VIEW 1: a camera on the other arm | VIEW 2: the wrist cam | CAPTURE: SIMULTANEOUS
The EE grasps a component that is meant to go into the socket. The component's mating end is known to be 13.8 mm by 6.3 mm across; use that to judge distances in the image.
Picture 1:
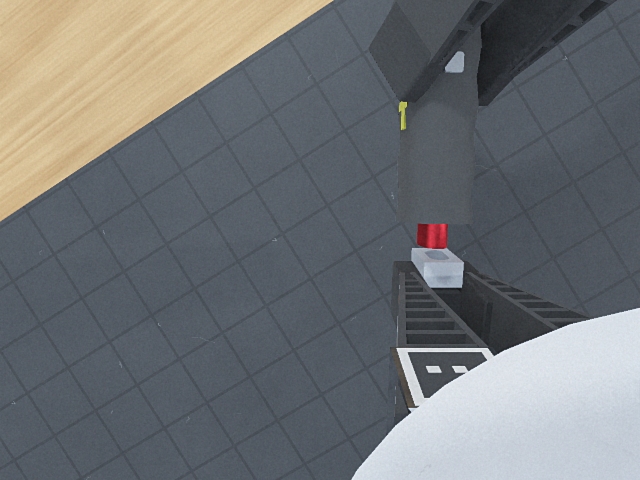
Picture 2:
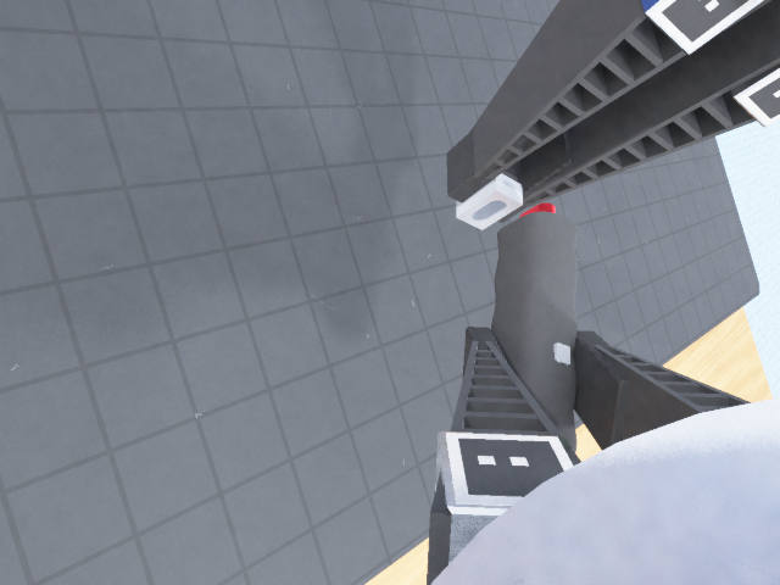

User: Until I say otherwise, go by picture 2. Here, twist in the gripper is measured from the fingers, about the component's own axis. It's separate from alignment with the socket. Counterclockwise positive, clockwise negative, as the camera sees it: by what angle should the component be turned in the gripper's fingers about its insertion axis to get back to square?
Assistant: 29°

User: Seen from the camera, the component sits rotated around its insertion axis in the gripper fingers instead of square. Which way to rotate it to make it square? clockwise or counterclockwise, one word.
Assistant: counterclockwise

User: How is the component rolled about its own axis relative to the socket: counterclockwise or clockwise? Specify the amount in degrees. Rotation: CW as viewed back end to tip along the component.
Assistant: 5 deg counterclockwise

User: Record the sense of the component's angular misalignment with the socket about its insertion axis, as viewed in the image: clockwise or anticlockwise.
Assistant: anticlockwise

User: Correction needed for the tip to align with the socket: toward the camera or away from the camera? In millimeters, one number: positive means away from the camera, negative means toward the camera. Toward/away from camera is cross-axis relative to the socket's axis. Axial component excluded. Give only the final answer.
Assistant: 6

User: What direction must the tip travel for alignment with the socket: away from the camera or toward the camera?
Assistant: Away

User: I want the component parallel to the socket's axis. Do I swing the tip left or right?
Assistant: Left

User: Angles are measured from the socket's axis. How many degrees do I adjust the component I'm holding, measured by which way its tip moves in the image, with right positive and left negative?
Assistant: -5°

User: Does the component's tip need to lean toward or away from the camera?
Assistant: It needs to lean away from the camera.

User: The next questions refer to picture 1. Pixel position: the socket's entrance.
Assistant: [436, 254]

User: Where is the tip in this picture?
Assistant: [431, 246]

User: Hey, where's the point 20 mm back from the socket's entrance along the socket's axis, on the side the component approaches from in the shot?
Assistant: [439, 195]

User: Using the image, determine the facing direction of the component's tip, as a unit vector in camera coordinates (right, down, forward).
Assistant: [-0.01, 0.99, 0.10]

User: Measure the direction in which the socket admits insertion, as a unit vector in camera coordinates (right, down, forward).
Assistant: [0.00, 0.98, 0.21]

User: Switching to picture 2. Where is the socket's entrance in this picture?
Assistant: [488, 211]

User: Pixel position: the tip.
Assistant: [537, 212]

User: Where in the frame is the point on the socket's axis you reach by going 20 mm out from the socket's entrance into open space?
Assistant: [490, 261]

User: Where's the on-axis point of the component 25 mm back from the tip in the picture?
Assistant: [534, 282]

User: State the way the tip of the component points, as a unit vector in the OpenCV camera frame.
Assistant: [0.13, -0.92, 0.36]

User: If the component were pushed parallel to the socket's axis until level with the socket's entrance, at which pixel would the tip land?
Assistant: [535, 195]

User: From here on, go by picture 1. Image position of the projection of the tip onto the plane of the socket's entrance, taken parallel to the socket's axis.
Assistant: [430, 267]

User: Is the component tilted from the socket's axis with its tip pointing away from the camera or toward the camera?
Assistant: Toward

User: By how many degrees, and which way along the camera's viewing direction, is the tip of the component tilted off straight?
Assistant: 7° toward the camera

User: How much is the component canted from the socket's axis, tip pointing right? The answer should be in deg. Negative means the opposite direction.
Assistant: 1

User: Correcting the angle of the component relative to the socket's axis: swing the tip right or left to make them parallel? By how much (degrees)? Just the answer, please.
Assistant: 1 deg left
